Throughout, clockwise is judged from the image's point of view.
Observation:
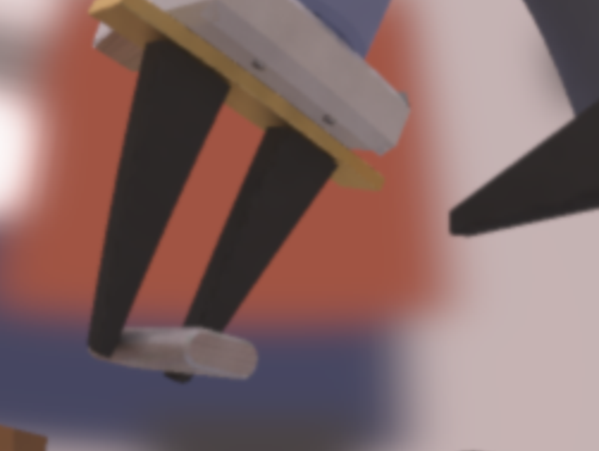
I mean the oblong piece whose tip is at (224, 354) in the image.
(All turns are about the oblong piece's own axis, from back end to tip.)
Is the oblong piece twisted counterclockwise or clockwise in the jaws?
Counterclockwise
